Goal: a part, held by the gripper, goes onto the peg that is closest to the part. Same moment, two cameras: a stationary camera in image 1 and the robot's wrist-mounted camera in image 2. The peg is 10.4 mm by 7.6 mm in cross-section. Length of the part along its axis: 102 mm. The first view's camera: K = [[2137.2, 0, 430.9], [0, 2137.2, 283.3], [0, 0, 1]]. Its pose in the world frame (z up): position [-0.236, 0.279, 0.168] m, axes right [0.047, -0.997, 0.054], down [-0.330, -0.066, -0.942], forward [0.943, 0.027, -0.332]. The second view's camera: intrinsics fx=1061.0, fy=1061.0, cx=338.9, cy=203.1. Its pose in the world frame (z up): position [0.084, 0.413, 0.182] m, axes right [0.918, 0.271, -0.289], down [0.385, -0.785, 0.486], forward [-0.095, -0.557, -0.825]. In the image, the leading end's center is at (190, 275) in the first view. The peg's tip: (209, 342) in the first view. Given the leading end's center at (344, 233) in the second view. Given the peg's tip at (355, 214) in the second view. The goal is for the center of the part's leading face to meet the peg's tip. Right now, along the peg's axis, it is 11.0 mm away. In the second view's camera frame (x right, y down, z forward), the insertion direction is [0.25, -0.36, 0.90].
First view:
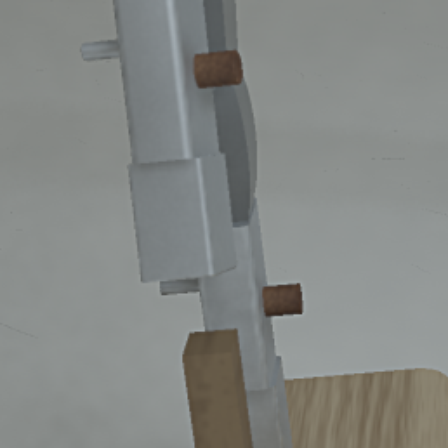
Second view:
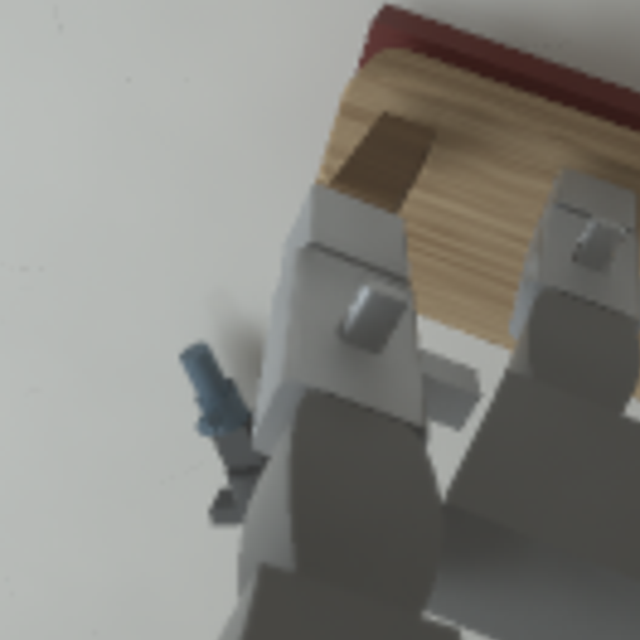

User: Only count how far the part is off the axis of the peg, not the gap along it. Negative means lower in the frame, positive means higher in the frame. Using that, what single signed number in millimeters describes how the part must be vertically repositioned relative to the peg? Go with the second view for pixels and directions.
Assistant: -1.5 mm
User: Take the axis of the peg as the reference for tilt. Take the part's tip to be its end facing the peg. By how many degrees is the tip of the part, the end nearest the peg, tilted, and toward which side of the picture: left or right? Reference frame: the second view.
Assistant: 14° to the left
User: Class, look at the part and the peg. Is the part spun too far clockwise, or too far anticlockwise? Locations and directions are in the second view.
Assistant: clockwise
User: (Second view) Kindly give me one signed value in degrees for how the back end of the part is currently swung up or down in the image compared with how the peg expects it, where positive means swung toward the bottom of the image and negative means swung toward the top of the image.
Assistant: +3°
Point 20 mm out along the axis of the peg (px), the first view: (193, 219)
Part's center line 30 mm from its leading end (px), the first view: (167, 79)
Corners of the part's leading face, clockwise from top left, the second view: (313, 181), (406, 218), (373, 283), (282, 248)
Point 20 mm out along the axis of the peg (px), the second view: (320, 268)
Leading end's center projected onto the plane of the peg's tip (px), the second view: (361, 205)
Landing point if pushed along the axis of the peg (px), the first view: (199, 341)
